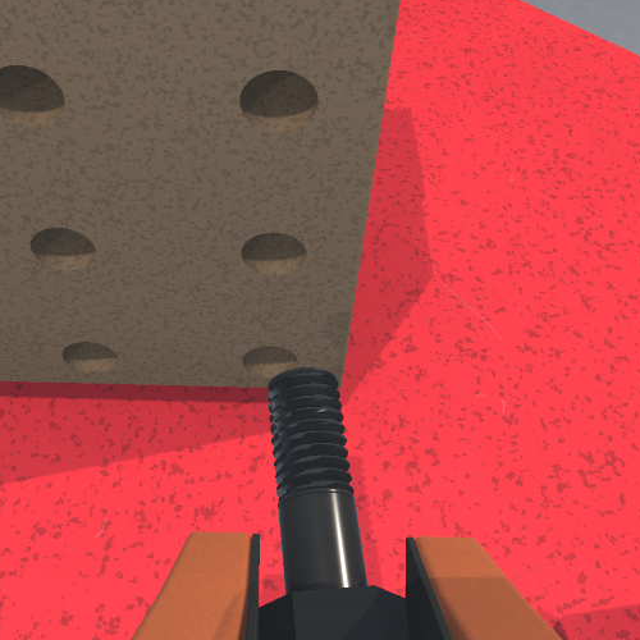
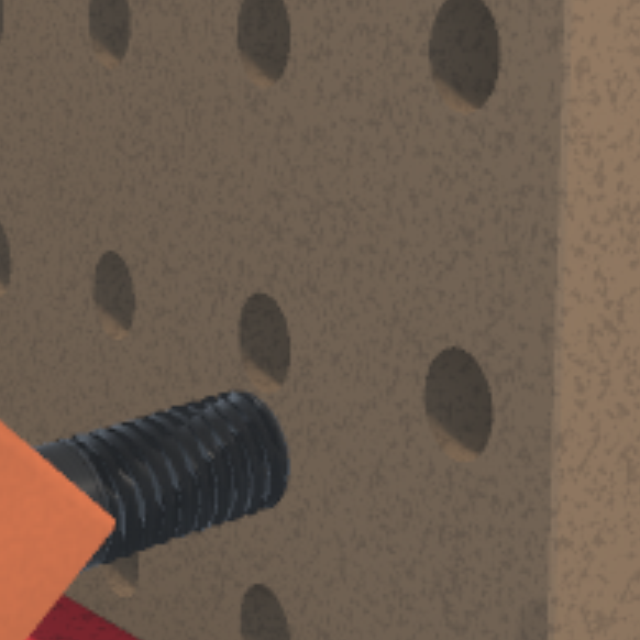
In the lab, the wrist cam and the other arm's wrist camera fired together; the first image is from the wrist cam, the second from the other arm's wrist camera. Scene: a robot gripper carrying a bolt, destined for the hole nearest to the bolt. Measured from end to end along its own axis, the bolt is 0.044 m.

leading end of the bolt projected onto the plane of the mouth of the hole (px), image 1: [299, 254]
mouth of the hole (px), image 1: [273, 254]
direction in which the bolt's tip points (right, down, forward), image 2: [0.69, -0.22, 0.69]

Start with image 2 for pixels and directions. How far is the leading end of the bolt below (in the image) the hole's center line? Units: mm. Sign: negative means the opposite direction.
1.3

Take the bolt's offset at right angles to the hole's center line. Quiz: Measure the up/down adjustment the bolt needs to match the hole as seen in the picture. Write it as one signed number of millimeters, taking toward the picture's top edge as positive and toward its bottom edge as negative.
+1.3 mm
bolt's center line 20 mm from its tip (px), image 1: [316, 506]
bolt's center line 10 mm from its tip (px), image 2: [164, 476]

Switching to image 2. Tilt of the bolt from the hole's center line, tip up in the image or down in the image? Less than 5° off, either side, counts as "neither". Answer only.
up
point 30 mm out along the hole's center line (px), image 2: [204, 442]
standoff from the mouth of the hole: 27.4 mm

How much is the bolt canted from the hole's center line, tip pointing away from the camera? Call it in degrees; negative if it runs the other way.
4

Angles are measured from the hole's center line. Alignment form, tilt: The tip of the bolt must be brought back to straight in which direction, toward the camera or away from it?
The tip must be brought back 4° toward the camera.
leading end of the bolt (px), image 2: [254, 448]
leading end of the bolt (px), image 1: [302, 382]

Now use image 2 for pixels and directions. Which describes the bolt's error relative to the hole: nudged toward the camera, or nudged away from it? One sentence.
It's nudged toward the camera.

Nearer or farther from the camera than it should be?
nearer
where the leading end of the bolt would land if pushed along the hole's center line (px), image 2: [485, 412]
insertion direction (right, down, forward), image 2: [0.75, -0.10, 0.65]
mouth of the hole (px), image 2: [457, 404]
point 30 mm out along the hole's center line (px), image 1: [272, 395]

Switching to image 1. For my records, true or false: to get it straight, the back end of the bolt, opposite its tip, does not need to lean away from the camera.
True
